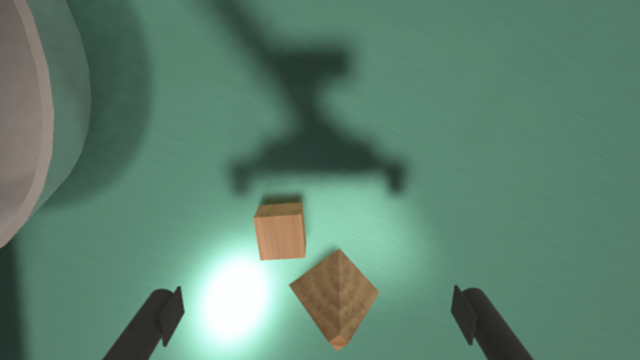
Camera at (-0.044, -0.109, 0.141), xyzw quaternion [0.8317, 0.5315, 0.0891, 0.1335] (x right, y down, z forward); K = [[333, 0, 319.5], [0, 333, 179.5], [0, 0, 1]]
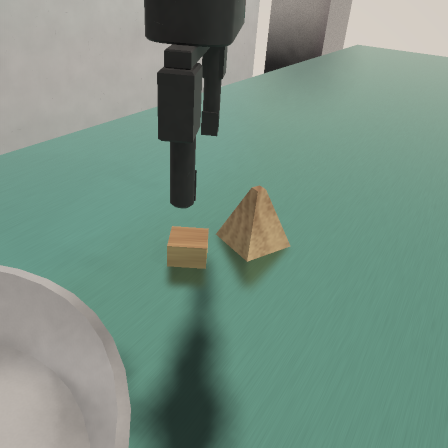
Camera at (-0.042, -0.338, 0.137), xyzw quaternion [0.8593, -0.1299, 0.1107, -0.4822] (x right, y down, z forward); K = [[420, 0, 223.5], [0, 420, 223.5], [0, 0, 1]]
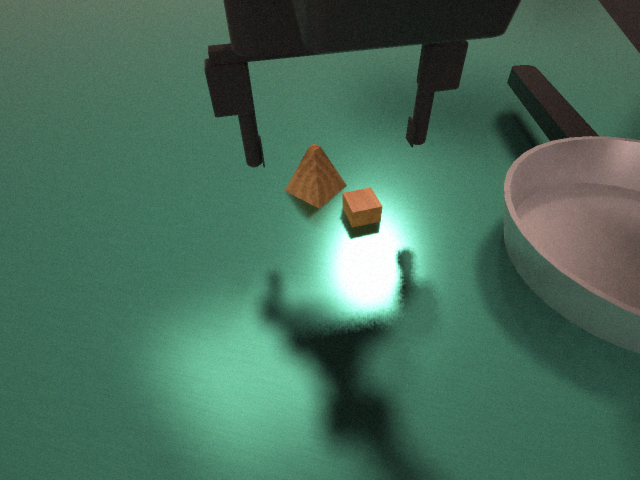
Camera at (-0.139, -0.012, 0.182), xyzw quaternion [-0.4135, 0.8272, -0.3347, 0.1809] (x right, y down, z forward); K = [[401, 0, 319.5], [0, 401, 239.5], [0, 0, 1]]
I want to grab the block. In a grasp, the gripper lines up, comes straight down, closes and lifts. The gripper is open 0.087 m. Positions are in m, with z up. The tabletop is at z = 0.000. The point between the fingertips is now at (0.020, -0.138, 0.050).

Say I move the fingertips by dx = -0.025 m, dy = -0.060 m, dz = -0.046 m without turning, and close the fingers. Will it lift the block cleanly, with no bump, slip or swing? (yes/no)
no
